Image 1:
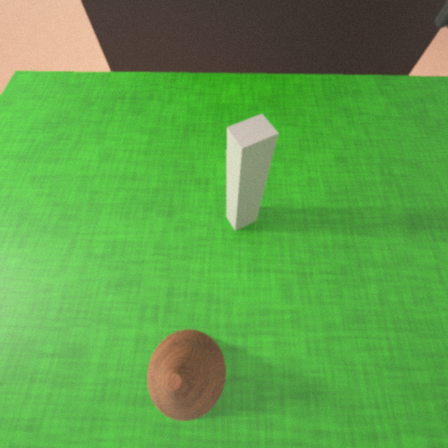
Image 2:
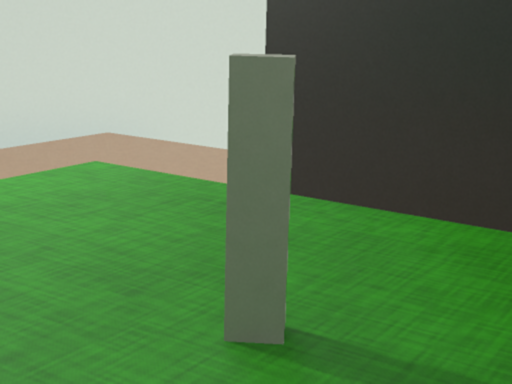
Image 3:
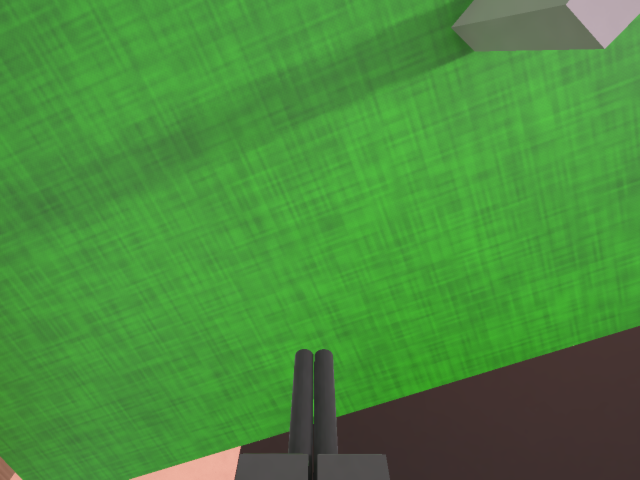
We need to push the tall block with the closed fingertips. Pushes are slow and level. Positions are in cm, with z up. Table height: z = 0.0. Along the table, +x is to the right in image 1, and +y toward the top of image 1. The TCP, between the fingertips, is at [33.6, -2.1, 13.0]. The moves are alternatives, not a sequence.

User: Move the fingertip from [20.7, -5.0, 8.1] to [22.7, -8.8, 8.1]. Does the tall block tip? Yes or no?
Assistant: Yes

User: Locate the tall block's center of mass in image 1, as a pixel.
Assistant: [245, 186]

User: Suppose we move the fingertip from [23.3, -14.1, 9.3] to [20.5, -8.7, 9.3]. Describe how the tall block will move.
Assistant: It starts to tip over.
